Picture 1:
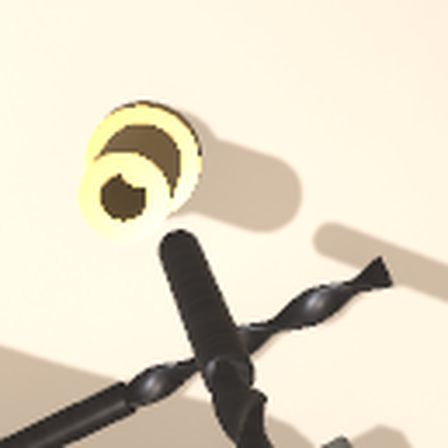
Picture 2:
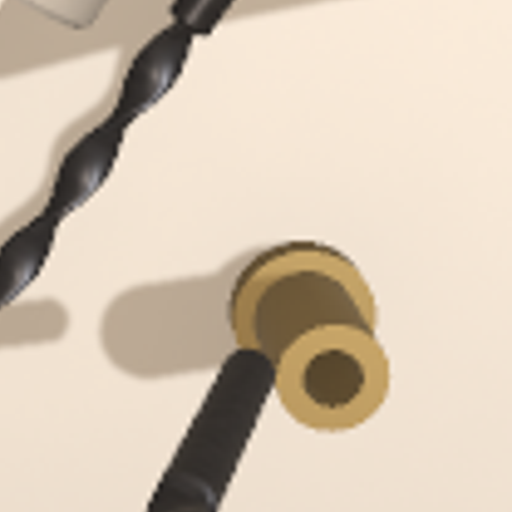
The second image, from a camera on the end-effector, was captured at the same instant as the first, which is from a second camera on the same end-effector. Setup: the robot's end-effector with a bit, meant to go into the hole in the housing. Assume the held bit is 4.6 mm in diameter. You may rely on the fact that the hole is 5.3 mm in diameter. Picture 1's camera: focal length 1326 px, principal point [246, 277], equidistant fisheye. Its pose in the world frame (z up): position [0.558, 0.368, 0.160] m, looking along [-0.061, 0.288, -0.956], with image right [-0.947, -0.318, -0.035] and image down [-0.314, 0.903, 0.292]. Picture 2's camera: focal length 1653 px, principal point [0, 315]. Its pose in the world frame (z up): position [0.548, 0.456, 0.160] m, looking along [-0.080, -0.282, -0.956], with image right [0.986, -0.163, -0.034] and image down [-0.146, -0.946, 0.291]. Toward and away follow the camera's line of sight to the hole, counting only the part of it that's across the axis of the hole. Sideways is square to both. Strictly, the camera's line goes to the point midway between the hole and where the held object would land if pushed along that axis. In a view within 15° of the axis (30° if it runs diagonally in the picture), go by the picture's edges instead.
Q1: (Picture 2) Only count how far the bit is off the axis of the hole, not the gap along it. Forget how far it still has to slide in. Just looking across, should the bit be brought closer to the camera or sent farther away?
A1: farther away

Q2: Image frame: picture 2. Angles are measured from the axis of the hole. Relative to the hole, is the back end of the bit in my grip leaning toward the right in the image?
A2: No

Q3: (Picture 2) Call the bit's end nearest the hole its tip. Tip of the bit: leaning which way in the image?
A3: Right

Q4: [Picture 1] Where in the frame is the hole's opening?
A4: [123, 197]

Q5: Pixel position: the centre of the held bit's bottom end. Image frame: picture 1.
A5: [178, 248]

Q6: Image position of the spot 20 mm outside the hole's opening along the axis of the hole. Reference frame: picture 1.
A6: [97, 247]

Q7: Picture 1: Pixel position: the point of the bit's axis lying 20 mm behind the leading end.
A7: [210, 329]

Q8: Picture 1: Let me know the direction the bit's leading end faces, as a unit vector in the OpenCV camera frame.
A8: [-0.20, -0.40, 0.90]

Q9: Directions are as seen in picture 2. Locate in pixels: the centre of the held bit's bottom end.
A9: [249, 371]

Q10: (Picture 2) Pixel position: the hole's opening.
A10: [333, 378]

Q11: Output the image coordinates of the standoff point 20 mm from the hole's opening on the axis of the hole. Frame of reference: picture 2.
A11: [374, 464]

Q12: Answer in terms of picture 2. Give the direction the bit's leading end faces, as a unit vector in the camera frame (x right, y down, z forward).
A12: [0.29, -0.28, 0.91]

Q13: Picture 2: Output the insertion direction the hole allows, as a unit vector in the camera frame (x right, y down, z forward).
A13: [0.03, -0.29, 0.96]

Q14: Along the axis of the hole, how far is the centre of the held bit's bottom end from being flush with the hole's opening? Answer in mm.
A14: 2.6 mm

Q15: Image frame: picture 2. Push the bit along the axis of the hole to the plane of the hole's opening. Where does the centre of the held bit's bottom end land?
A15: [246, 362]

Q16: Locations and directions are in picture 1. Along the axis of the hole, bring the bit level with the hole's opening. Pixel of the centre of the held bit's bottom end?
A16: [180, 241]
